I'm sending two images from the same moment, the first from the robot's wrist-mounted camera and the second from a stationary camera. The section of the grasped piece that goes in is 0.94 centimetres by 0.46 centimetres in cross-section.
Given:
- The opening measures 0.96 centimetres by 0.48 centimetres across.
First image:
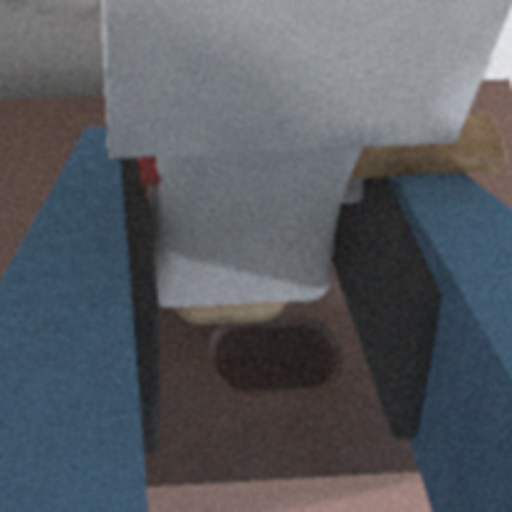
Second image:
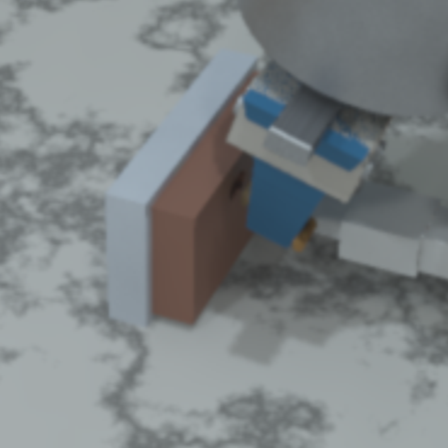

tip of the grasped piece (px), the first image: (227, 295)
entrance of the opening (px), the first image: (275, 354)
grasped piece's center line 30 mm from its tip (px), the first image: (266, 54)
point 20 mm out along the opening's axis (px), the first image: (310, 220)
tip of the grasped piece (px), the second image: (247, 192)
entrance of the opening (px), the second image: (237, 184)
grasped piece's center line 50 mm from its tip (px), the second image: (432, 239)
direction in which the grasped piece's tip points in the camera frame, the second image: [-0.90, -0.27, 0.34]
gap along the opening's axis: 1.5 mm
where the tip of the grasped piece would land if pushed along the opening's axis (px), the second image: (242, 190)
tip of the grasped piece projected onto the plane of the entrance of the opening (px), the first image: (226, 304)

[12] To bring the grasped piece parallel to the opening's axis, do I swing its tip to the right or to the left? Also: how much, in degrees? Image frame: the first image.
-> 0°

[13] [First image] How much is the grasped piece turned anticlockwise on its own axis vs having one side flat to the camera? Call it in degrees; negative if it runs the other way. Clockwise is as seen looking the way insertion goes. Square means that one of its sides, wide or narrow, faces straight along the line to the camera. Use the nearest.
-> 17

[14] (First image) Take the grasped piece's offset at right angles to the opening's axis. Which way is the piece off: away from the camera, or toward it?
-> away

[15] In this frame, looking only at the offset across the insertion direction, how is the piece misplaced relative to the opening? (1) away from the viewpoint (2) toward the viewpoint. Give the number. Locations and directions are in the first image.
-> 1

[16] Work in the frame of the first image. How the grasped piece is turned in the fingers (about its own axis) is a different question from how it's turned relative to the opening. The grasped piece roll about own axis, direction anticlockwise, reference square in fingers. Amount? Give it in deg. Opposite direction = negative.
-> 0

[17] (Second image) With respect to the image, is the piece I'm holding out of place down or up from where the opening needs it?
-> down

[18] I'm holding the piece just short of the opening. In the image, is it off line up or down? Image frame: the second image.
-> down
